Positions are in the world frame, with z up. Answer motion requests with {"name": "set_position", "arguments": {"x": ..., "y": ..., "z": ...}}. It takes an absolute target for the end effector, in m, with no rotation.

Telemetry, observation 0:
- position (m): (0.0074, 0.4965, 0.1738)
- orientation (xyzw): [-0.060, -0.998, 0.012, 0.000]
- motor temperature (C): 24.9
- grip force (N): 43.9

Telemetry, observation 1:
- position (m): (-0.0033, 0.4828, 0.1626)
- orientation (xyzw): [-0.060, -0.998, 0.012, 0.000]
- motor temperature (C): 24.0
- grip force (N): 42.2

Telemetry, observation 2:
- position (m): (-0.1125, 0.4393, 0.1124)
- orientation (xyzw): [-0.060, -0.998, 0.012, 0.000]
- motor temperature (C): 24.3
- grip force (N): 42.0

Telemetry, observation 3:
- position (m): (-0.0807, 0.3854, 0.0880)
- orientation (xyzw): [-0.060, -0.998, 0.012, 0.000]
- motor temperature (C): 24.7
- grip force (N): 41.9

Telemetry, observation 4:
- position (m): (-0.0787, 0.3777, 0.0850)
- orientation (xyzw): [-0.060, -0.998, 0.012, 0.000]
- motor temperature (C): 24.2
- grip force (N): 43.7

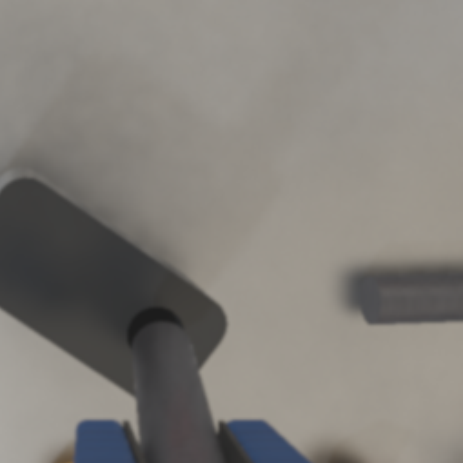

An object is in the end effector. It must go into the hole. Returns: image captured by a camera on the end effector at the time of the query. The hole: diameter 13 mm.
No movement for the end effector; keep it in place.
{"name": "set_position", "arguments": {"x": -0.0787, "y": 0.3777, "z": 0.0850}}
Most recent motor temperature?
24.2 C
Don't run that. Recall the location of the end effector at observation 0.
(0.0074, 0.4965, 0.1738)
